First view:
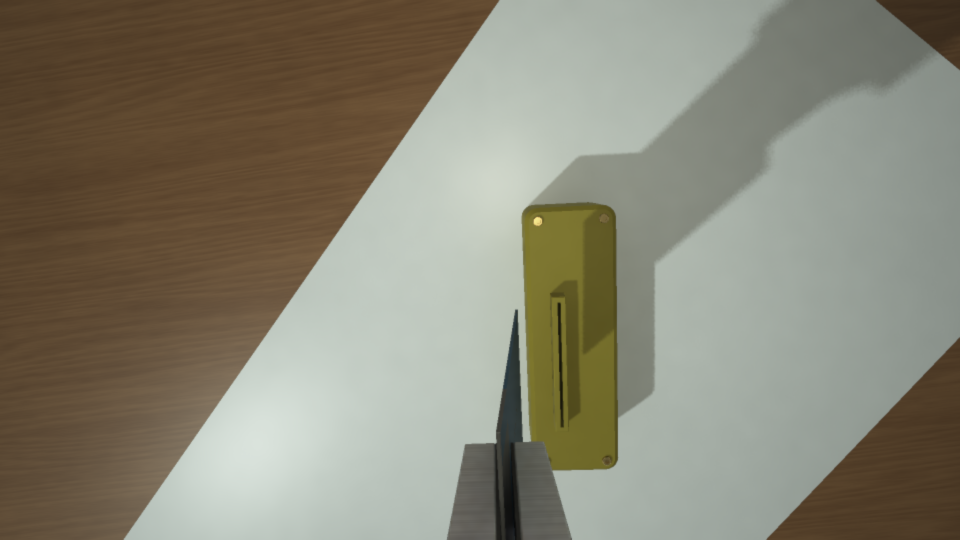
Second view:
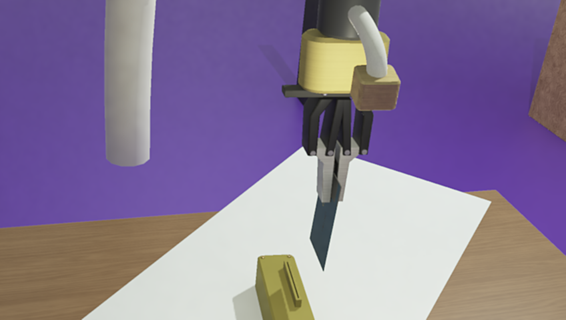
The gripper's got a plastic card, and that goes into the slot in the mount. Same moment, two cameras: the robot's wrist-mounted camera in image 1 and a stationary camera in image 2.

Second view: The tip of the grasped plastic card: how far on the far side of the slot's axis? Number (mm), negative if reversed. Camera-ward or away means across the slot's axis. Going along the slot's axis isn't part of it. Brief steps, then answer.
The second view: tip at (316, 254), slot at (292, 279)
The first view: tip at (519, 382), slot at (560, 366)
Let g be the gap along the axis, d the offset away from the second view's camera, and s the offset to the right in the second view
s ≈ 18.9 mm
In the second view it looks 24.9 mm out along the axis: 0.79 g + 0.61 d - 0.01 s = 24.9
In the first view it looks -15.8 mm across the axis (right is positive): -0.53 d - 0.85 s = -15.8
Solving: g = 32.1 mm, d = -0.5 mm
Final answer: -0.5
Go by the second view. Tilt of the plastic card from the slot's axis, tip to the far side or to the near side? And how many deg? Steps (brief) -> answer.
Tip at (316, 254)
50 mm back along its center line: (325, 207)
If it were straight, that would be at (322, 208)
The difference has a component of 1.6 px to the far side
At about 0.59 px/mm, that's 1.6 / 0.59 = 2.7 mm
Its rear end leans asin(2.7 / 50) = 3° that way, so its tip points to the near side
Final answer: 3 degrees to the near side
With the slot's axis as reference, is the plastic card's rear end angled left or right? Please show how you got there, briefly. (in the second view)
Tip at (316, 254)
50 mm back along its center line: (325, 207)
If it were straight, that would be at (322, 208)
The difference has a component of 3.0 px right
At about 1.13 px/mm, that's 3.0 / 1.13 = 2.7 mm
Its rear end leans asin(2.7 / 50) = 3° that way, so its tip points left
Final answer: right
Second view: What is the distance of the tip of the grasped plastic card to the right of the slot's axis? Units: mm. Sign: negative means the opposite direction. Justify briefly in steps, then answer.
Tip at (316, 254), slot at (292, 279)
Gap along the axis ≈ 32.0 mm
Pushed straight in, it lands at (312, 282)
Its miss has a component of 20.1 px right
Scale that way ≈ 1.06 px/mm
Offset = 20.1 / 1.06 = 19.0 mm
Final answer: 19.0
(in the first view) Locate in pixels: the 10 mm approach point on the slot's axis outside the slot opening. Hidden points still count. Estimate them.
(563, 374)
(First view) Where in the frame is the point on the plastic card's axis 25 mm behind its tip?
(516, 415)
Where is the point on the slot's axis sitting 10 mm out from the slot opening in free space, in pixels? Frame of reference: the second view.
(293, 270)
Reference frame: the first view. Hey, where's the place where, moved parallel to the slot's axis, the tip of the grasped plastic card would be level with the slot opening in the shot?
(516, 354)
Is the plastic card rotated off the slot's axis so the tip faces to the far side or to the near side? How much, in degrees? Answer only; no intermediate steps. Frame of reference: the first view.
1 degree to the near side
